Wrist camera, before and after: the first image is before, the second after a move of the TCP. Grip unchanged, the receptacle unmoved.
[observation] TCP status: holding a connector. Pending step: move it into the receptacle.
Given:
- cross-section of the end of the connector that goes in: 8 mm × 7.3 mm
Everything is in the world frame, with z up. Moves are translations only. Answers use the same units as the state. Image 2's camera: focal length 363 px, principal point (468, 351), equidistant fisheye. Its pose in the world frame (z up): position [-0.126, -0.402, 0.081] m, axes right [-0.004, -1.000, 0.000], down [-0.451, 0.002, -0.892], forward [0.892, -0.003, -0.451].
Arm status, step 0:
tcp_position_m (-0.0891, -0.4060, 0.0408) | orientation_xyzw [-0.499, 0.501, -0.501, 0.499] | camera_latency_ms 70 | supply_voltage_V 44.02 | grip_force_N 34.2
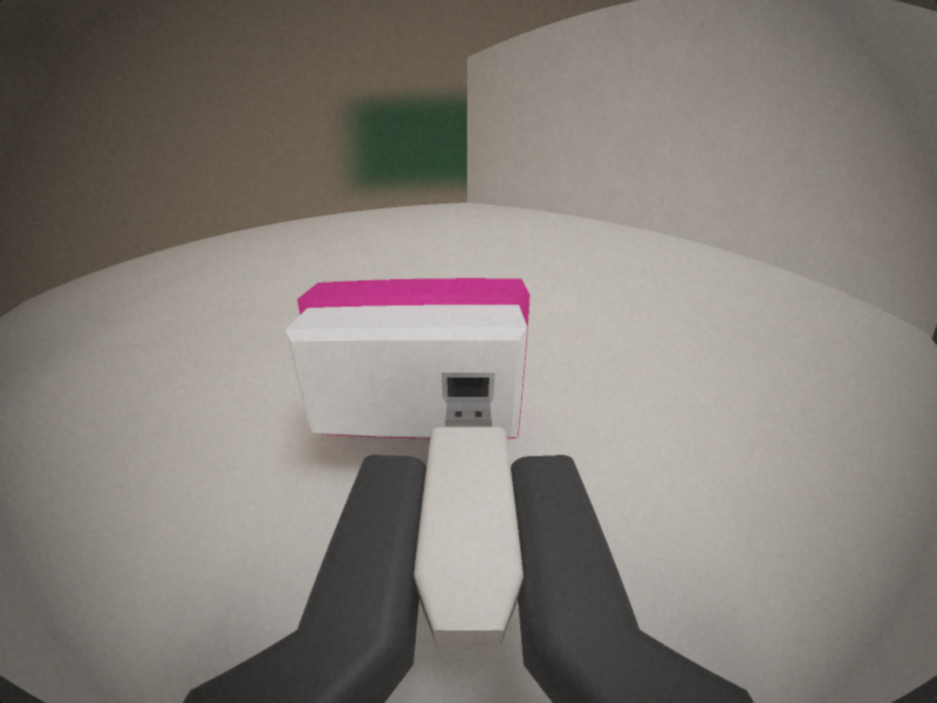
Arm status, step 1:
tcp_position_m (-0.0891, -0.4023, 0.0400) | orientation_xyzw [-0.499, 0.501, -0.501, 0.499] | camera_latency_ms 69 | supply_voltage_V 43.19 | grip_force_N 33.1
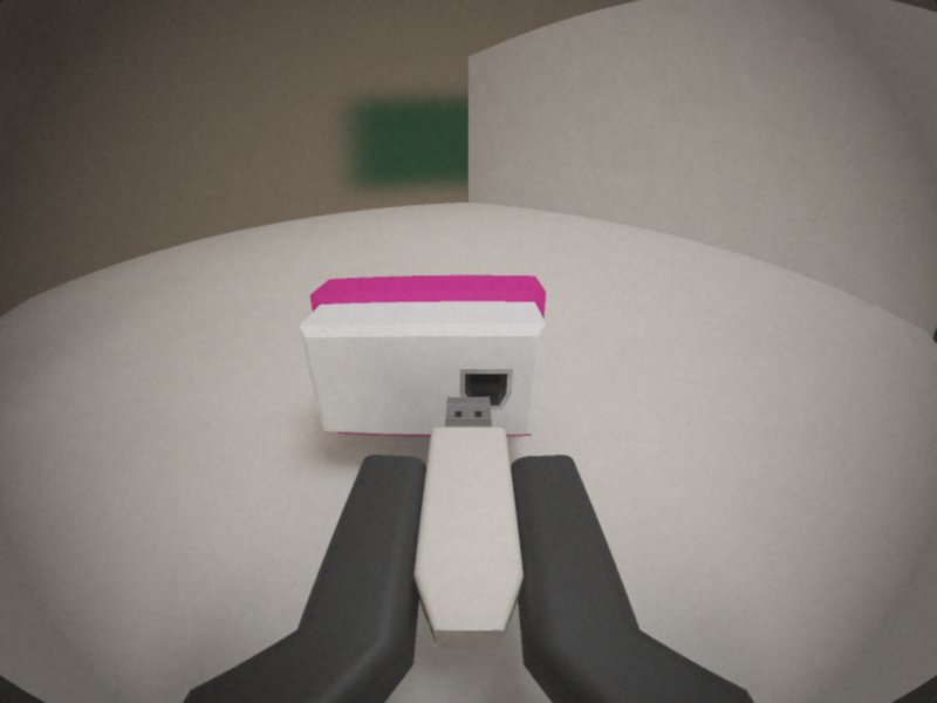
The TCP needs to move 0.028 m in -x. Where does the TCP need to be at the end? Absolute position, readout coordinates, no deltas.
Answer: (-0.1171, -0.4023, 0.0400)

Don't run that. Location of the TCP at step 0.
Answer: (-0.0891, -0.4060, 0.0408)
